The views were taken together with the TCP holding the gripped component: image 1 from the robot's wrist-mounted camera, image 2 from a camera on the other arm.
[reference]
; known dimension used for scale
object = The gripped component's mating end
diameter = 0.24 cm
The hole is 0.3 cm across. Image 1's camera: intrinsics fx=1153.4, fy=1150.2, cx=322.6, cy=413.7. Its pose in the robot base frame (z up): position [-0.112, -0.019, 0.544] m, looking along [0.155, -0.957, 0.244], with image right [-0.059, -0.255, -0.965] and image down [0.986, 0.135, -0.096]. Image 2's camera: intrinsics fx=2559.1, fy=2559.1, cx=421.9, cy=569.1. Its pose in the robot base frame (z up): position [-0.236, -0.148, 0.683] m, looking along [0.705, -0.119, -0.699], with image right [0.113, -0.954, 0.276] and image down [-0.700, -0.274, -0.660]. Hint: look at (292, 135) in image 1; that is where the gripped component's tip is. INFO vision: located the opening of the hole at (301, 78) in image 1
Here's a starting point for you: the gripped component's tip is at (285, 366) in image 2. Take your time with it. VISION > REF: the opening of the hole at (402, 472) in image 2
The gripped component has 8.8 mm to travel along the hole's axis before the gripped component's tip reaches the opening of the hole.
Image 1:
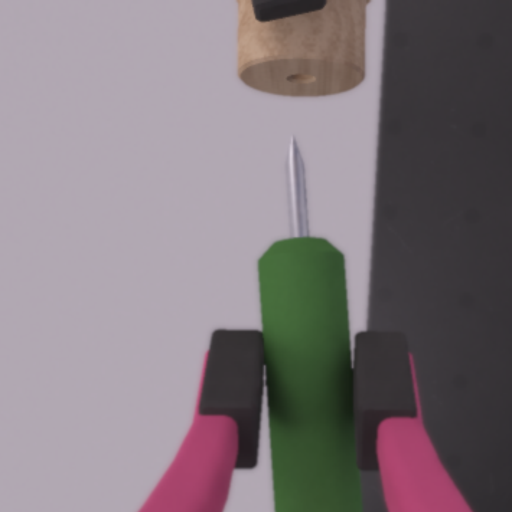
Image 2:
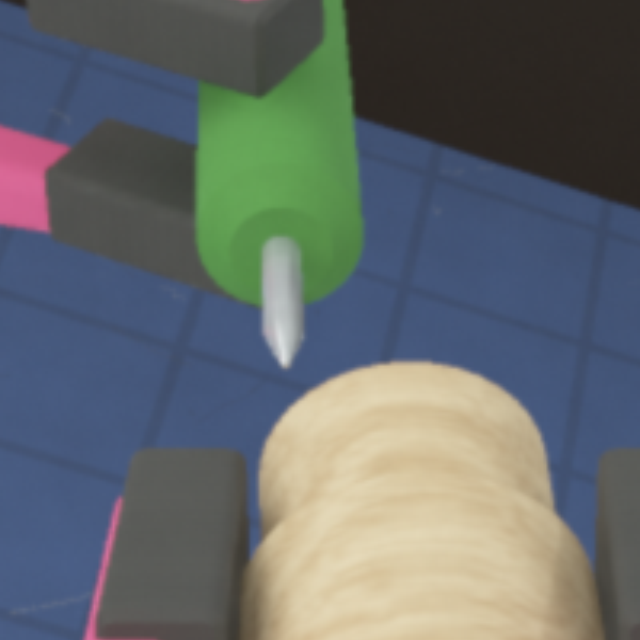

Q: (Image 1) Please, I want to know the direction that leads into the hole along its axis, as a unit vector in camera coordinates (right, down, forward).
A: [0.01, -1.00, 0.03]
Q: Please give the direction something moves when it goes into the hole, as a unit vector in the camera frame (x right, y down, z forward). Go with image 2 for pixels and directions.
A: [0.07, 0.67, -0.74]
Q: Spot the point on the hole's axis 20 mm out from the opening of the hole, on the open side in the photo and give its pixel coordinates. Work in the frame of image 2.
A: (381, 263)
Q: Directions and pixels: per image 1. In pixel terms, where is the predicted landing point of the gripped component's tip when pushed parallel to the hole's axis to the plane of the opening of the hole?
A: (293, 62)
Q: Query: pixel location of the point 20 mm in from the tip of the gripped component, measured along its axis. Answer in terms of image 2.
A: (278, 196)
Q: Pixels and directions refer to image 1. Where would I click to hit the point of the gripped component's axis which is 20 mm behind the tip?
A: (303, 301)
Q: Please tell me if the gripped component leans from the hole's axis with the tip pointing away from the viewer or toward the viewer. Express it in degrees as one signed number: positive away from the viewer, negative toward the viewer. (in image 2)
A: -5
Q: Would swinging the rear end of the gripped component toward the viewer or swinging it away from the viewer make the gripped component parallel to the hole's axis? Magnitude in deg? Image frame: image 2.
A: 5° toward
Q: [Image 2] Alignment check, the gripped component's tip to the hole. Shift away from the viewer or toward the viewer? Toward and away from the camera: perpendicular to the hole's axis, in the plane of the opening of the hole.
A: away
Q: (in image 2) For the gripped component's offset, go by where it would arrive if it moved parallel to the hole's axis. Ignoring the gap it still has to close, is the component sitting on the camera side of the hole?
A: Yes
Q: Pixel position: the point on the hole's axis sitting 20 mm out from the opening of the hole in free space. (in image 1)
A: (298, 237)
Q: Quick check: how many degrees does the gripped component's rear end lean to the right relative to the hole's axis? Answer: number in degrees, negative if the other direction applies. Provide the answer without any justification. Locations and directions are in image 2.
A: 0
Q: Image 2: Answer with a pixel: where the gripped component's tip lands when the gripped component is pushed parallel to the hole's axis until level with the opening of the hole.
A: (290, 463)
